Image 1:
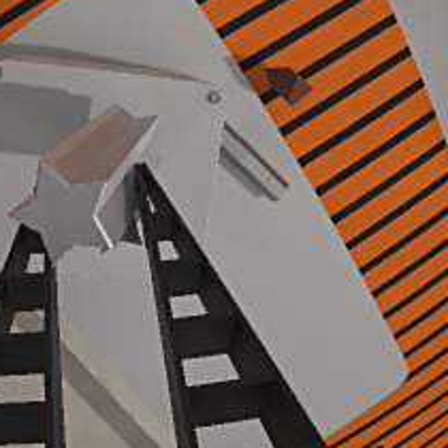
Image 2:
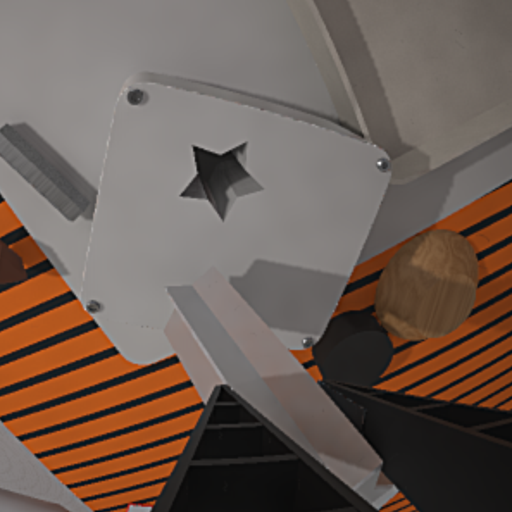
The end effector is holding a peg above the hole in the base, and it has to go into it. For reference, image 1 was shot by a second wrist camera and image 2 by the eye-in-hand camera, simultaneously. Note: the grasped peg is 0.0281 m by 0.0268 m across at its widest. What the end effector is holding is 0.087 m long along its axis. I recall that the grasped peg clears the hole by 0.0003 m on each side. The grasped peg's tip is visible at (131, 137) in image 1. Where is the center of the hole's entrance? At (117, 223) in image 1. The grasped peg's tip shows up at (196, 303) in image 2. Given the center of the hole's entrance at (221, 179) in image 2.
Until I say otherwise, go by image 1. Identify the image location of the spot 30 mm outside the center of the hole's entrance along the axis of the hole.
(122, 249)
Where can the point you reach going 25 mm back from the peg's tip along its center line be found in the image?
(117, 153)
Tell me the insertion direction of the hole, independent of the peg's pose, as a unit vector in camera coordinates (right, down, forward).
[-0.05, -0.21, 0.98]
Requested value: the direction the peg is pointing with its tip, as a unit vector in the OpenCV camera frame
[0.23, -0.24, 0.94]
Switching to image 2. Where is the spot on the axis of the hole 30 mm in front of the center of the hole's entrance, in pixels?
(239, 212)
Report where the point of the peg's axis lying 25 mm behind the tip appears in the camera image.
(228, 346)
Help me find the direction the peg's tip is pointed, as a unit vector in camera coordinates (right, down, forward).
[-0.28, -0.45, 0.85]
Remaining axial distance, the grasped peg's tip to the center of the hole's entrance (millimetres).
14 mm
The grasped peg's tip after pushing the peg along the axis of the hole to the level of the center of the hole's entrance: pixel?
(192, 281)
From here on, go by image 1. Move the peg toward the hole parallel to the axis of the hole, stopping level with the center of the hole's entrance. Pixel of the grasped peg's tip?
(128, 131)
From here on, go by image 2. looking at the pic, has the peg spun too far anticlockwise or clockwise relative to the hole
anticlockwise
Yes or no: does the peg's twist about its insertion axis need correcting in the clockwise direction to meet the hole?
Yes
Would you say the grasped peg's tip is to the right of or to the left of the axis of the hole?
Left
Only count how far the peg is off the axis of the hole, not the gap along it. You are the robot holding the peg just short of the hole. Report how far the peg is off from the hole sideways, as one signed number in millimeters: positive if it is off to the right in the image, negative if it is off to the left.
-20 mm
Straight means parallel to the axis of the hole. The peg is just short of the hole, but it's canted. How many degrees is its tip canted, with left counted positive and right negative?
+15°
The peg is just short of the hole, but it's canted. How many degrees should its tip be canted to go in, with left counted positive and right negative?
-15°
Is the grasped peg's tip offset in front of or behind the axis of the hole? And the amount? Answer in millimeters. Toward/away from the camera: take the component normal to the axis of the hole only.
Behind, 34 mm
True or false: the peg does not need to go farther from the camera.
True
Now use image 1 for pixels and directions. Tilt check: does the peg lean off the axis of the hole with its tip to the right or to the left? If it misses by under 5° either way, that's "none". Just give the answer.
Right
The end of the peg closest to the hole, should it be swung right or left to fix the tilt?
It should be swung left.
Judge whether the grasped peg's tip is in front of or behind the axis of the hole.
In front
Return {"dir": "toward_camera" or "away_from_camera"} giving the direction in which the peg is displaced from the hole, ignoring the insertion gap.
{"dir": "toward_camera"}
